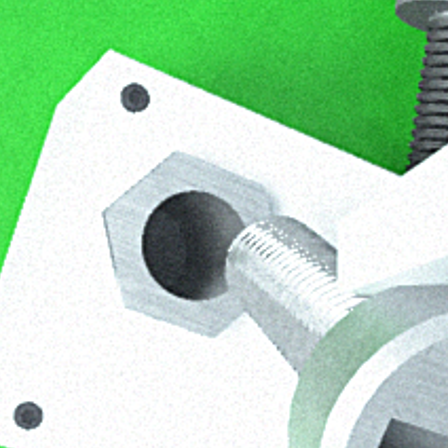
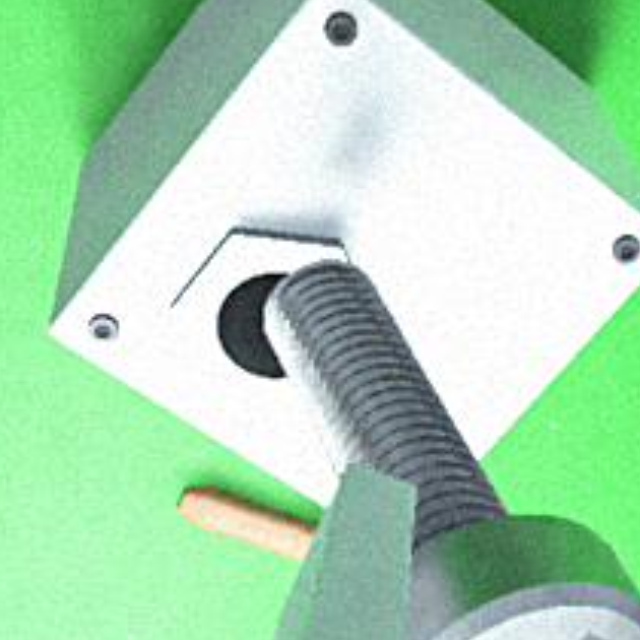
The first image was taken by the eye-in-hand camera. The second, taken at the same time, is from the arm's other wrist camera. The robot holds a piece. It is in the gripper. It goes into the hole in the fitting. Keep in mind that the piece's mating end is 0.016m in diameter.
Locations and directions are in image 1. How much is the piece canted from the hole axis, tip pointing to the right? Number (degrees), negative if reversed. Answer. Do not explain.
2

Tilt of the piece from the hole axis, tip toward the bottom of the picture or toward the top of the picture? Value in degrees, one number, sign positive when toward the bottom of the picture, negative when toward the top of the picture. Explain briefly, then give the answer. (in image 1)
Tip at [275, 266]
50 mm back along its center line: [381, 372]
If it were straight, that would be at [402, 264]
The difference has a component of 108.2 px toward the bottom of the picture
At about 8.88 px/mm, that's 108.2 / 8.88 = 12.2 mm
Its tail end leans asin(12.2 / 50) = 14° that way, so its tip points toward the top of the picture
So: -14

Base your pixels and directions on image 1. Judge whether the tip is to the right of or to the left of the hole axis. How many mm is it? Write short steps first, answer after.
Tip at [275, 266], hole at [196, 246]
Gap along the axis ≈ 11.4 mm
Pushed straight in, it lands at [255, 266]
Its miss has a component of 58.5 px to the right
Scale that way ≈ 6.23 px/mm
Offset = 58.5 / 6.23 = 9.4 mm
So: Right, 9.4 mm

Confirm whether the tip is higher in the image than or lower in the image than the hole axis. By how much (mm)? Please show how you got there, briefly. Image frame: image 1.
Tip at [275, 266], hole at [196, 246]
Gap along the axis ≈ 11.4 mm
Pushed straight in, it lands at [255, 266]
Its miss has a component of 20.1 px toward the bottom of the picture
Scale that way ≈ 6.44 px/mm
Offset = 20.1 / 6.44 = 3.1 mm
So: Lower, 3.1 mm
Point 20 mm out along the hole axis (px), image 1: [228, 243]
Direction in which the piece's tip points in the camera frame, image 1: [-0.33, -0.37, 0.87]
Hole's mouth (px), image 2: [276, 326]
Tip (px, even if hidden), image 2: [321, 308]
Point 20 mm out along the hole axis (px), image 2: [280, 394]
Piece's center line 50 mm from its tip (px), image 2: [443, 539]
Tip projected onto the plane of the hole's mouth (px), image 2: [317, 273]

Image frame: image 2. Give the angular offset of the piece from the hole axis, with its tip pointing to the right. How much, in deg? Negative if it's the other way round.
-12

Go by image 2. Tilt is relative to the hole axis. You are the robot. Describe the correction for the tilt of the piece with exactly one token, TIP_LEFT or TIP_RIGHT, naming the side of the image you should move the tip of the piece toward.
TIP_RIGHT
